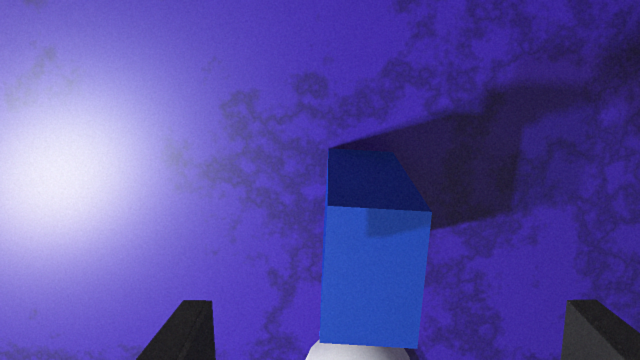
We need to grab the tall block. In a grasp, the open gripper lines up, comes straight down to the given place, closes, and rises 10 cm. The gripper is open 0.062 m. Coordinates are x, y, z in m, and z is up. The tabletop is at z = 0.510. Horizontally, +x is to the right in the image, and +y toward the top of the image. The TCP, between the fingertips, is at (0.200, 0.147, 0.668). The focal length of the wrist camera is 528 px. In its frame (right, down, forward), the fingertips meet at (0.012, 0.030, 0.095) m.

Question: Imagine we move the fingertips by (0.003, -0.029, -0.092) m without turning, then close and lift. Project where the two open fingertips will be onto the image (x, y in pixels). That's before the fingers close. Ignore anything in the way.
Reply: (280, 283) and (451, 282)

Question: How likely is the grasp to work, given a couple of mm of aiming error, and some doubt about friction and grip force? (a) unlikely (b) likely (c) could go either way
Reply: b
